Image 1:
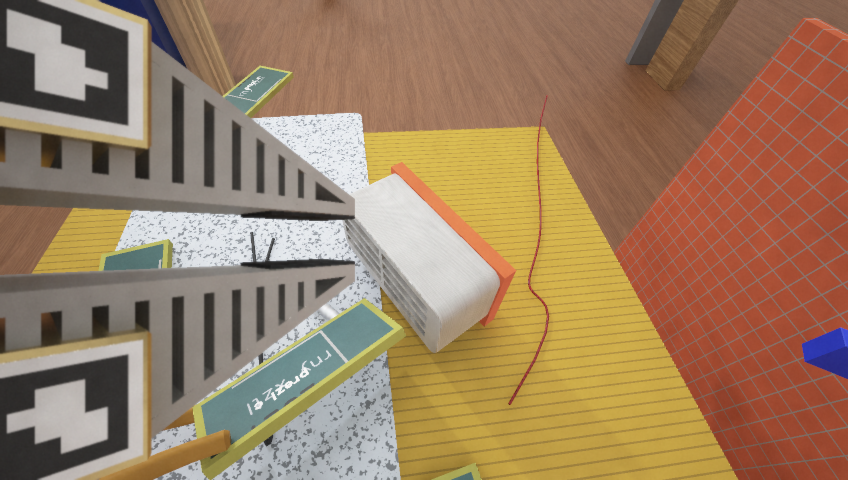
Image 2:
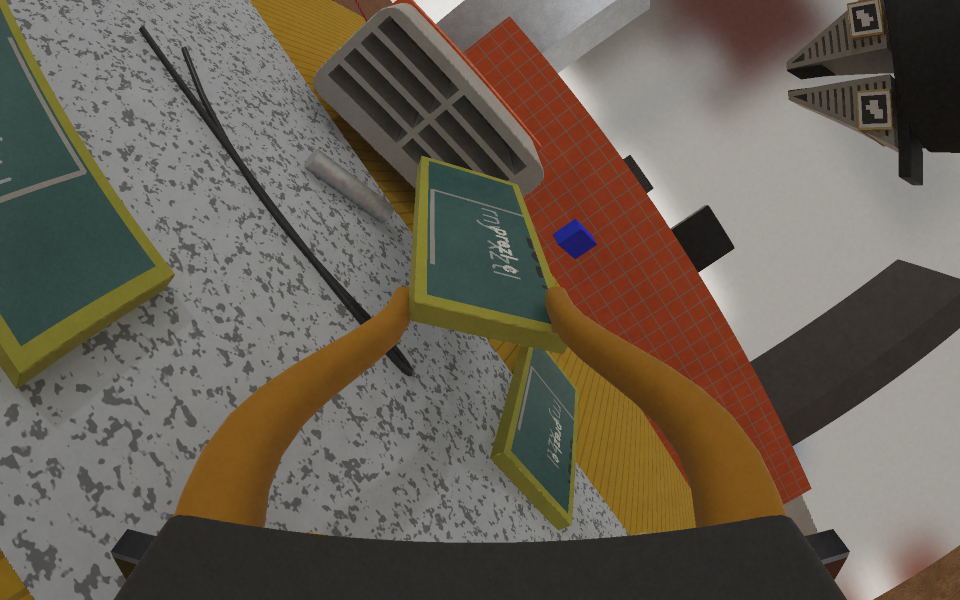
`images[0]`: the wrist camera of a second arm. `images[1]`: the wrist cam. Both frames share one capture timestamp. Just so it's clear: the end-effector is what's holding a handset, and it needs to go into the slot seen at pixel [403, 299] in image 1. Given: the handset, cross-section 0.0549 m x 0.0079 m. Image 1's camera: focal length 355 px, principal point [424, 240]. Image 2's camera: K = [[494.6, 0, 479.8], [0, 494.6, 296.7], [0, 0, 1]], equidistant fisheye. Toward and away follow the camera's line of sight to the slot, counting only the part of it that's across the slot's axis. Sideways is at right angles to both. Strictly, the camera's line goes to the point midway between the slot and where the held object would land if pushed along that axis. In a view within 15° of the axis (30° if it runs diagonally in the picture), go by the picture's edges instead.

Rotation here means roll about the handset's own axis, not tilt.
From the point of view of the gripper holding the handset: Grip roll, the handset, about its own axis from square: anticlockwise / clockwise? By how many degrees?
20° clockwise
